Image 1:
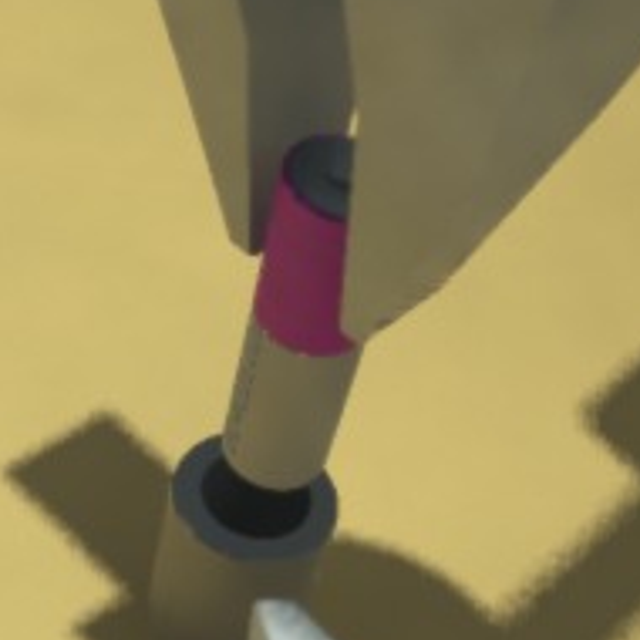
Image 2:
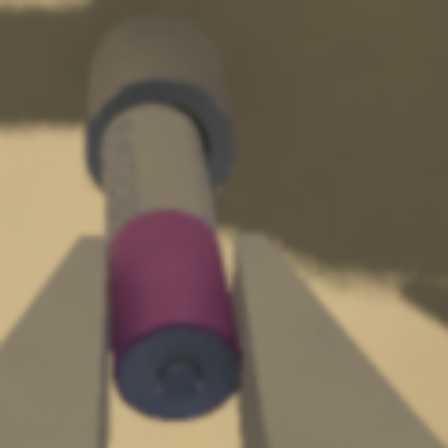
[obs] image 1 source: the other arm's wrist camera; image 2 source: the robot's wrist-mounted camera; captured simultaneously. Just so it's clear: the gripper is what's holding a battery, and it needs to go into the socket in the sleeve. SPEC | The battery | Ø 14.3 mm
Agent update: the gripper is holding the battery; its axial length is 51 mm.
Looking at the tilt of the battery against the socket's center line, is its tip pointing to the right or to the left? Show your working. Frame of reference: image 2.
Tip at (151, 148)
50 mm back along its center line: (179, 375)
If it were straight, that would be at (155, 351)
The difference has a component of 23.2 px to the right
At about 9.43 px/mm, that's 23.2 / 9.43 = 2.5 mm
Its back end leans asin(2.5 / 50) = 3° that way, so its tip points to the left
Answer: Left

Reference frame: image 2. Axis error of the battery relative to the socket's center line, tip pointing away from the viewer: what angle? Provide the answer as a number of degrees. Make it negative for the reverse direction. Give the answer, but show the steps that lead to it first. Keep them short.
Tip at (151, 148)
50 mm back along its center line: (179, 375)
If it were straight, that would be at (155, 351)
The difference has a component of 26.3 px away from the viewer
At about 7.6 px/mm, that's 26.3 / 7.6 = 3.5 mm
Its back end leans asin(3.5 / 50) = 4° that way, so its tip points toward the viewer
Answer: -4

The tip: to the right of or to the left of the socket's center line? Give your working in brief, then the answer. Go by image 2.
Tip at (151, 148), socket at (160, 150)
Gap along the axis ≈ 6.2 mm
Pushed straight in, it lands at (150, 130)
Its miss has a component of 8.8 px to the left
Scale that way ≈ 6.67 px/mm
Offset = 8.8 / 6.67 = 1.3 mm
Answer: Left

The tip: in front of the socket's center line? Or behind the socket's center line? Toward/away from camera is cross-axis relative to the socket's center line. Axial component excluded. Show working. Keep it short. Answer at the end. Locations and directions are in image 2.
Image 2: tip at (151, 148), socket at (160, 150)
Image 1: tip at (274, 446), socket at (256, 493)
Let g be the gap along the axis, d the offset away from image 2's camera, and s the offset to the right in image 2
s ≈ -1.3 mm
In image 2 it looks -0.4 mm out along the axis: 0.42 g + 0.91 d + 0.01 s = -0.4
In image 1 it looks 6.7 mm out along the axis: 0.65 g - 0.64 d - 0.41 s = 6.7
Solving: g = 6.2 mm, d = -3.3 mm
Answer: In front
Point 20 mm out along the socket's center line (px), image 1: (283, 394)
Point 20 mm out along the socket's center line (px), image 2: (162, 214)
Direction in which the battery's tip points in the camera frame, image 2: [-0.06, -0.60, 0.80]
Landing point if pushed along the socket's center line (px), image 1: (266, 476)
